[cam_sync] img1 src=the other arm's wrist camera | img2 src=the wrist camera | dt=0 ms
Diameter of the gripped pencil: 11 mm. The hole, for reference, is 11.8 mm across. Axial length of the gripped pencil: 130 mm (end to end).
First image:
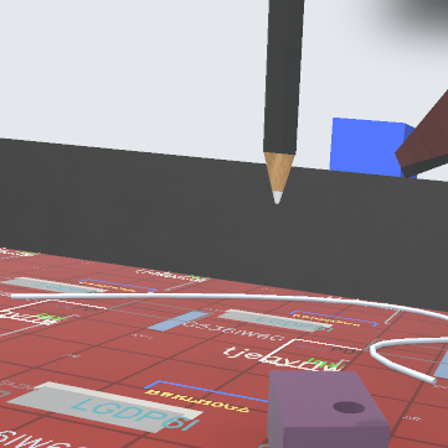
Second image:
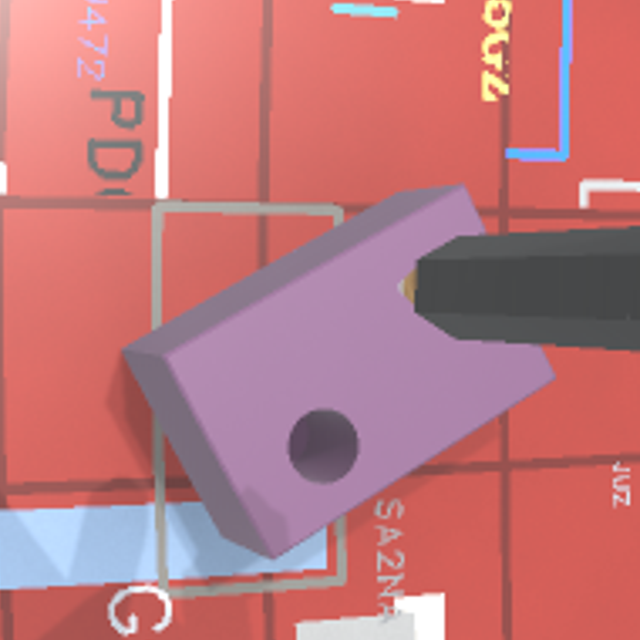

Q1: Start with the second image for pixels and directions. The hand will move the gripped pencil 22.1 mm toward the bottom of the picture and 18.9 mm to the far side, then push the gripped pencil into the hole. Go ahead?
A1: Yes. It's already straight, so go ahead.
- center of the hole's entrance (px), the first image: (349, 407)
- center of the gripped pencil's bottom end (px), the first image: (277, 203)
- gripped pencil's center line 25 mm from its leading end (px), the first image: (281, 117)
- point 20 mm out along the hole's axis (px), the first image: (353, 354)
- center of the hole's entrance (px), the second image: (323, 446)
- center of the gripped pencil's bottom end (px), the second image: (402, 287)
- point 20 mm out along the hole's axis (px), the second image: (371, 458)
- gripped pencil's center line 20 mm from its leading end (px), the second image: (476, 287)
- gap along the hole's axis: 69.1 mm
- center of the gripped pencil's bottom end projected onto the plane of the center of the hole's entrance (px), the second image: (227, 286)
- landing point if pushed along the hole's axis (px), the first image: (267, 409)
